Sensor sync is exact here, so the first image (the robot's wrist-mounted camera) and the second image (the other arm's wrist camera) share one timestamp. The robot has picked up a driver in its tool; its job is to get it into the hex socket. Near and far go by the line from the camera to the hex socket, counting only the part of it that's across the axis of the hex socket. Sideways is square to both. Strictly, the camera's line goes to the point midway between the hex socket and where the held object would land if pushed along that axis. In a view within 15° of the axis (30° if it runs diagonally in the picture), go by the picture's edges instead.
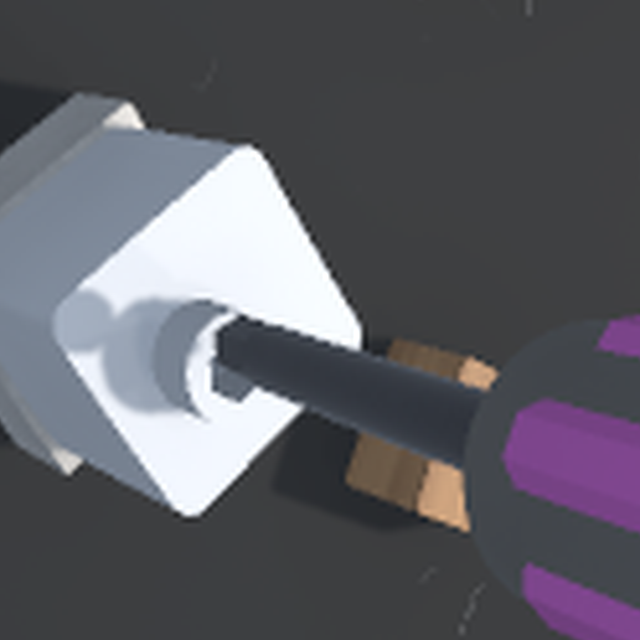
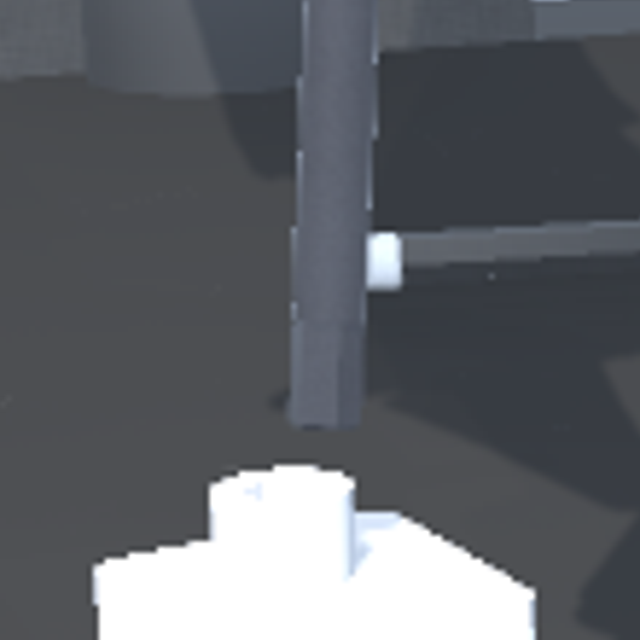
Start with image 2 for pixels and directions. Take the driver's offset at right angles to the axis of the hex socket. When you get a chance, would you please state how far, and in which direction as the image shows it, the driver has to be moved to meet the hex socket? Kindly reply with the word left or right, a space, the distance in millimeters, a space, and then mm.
left 4.3 mm

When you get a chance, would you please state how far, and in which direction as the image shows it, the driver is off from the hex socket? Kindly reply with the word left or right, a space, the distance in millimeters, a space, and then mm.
right 4.3 mm

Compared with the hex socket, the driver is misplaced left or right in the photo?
Right

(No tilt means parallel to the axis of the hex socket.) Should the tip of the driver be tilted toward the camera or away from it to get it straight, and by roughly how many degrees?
Away from the camera, 9.7°

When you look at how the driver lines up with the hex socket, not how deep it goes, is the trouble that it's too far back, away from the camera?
Yes

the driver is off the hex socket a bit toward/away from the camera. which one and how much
away, 1.7 mm

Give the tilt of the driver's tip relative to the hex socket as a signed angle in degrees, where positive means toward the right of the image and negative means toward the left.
-5.4°

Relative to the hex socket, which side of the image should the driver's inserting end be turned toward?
Right

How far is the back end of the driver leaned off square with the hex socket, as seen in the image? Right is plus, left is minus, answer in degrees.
5.4°
